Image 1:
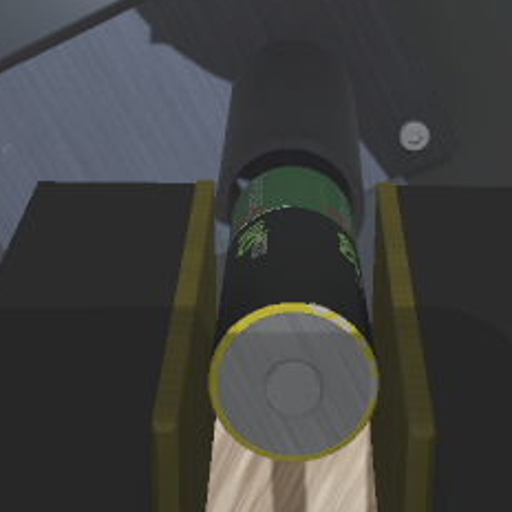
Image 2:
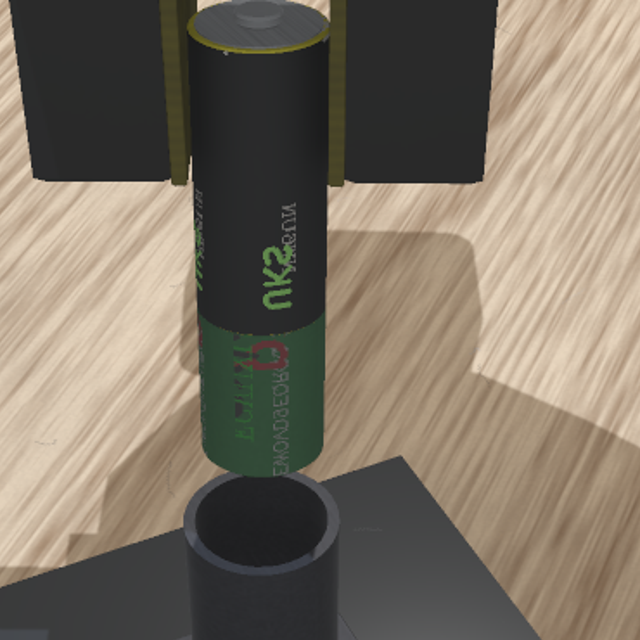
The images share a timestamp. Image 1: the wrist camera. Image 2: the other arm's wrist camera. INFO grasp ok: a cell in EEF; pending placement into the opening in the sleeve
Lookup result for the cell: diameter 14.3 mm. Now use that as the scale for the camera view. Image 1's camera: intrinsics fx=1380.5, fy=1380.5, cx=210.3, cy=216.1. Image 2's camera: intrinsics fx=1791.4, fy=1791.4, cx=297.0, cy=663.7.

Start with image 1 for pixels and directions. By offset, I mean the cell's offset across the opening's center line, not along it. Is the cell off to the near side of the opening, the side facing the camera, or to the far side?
near
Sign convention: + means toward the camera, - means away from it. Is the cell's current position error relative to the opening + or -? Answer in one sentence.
The error is +.
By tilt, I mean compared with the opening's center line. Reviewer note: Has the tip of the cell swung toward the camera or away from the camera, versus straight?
The tip has swung 8° away from the camera.
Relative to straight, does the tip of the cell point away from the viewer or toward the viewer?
away
